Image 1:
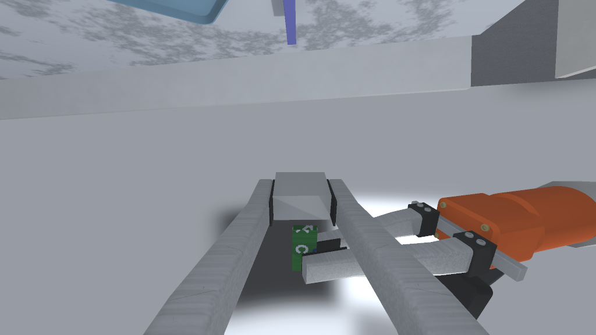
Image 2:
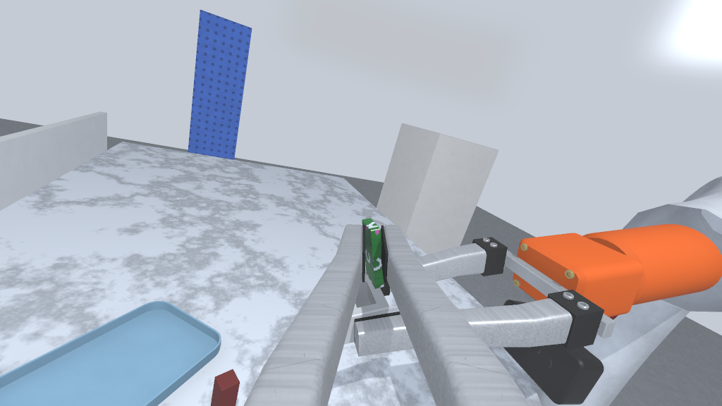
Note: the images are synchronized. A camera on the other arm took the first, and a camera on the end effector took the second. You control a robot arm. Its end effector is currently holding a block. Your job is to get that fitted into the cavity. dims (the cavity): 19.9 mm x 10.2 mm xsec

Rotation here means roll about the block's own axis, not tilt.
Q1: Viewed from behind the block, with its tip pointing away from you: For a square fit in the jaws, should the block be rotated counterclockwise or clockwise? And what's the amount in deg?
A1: Clockwise, 17.1°

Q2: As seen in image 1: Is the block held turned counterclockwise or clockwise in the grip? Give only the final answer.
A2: Clockwise

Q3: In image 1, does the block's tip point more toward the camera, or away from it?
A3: Toward
